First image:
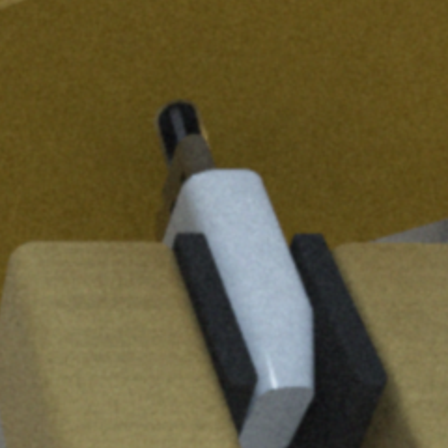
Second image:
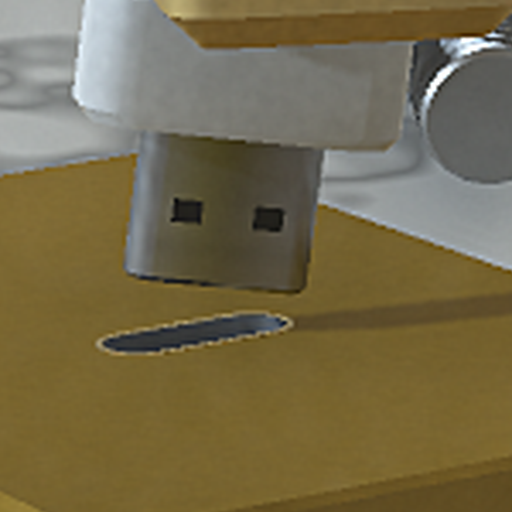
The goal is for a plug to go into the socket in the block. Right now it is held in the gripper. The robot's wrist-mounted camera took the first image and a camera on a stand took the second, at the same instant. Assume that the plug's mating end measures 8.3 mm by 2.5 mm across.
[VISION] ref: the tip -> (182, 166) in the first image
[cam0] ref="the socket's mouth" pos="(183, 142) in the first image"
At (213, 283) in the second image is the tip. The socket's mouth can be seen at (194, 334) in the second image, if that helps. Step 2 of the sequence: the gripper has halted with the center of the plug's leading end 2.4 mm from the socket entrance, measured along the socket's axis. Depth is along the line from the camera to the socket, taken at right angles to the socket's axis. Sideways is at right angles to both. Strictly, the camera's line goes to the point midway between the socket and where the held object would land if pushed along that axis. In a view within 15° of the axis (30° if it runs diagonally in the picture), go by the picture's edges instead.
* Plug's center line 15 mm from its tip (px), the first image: (229, 297)
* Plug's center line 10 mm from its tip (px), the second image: (243, 62)
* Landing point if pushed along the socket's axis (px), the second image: (214, 336)
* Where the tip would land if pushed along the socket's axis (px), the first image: (176, 150)
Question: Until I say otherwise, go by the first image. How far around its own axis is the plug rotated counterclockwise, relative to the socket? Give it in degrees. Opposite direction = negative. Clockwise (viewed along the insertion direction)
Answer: -23.4
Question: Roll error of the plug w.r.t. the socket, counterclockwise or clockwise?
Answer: Clockwise
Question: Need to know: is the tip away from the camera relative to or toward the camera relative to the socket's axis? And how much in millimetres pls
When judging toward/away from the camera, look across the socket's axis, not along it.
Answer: 0.5 mm away
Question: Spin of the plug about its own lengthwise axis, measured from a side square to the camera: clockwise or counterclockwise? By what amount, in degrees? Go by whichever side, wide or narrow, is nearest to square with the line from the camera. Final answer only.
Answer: 26.3° clockwise
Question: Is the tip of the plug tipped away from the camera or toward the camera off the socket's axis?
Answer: Toward
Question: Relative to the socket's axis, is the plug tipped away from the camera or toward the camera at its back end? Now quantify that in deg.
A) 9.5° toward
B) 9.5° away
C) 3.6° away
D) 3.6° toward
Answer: B
